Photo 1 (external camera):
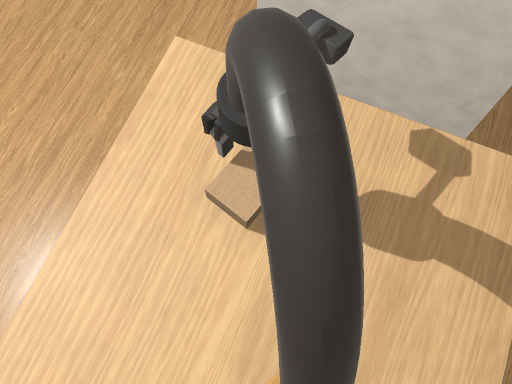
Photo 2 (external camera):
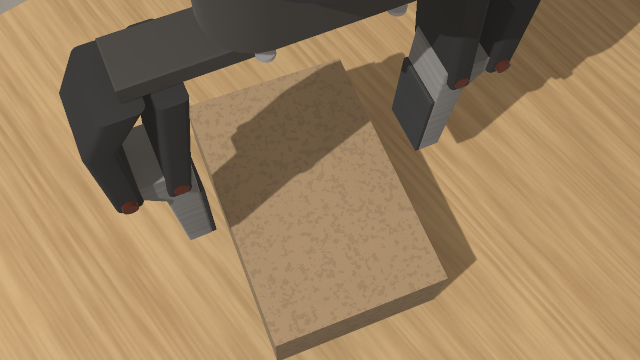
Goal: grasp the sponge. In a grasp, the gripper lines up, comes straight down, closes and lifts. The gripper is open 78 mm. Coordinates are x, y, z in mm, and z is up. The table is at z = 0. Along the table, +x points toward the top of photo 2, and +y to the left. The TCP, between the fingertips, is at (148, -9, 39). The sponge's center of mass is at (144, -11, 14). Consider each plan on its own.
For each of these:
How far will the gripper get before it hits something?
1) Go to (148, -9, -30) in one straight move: About 40 mm
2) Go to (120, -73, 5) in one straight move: About 25 mm
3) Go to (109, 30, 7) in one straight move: About 22 mm
